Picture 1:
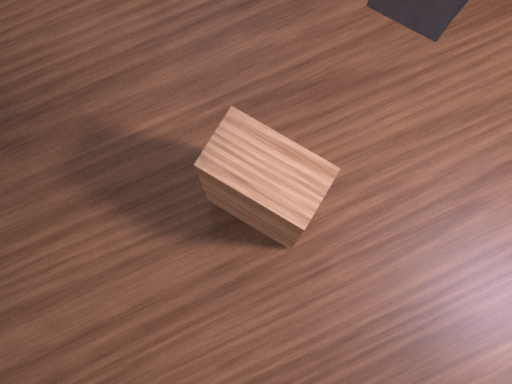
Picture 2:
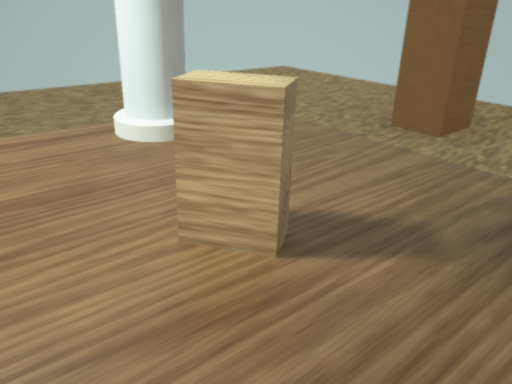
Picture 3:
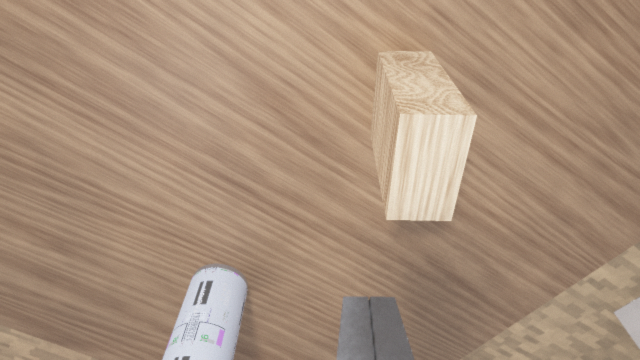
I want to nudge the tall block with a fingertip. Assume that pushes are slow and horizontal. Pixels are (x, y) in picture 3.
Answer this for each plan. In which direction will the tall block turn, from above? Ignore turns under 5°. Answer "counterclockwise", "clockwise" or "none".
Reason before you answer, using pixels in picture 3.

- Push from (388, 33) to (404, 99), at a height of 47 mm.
Center of mass: (410, 127)
The line of the push goes through the center of mass.
That leaves almost no lever to turn it.
Answer: none
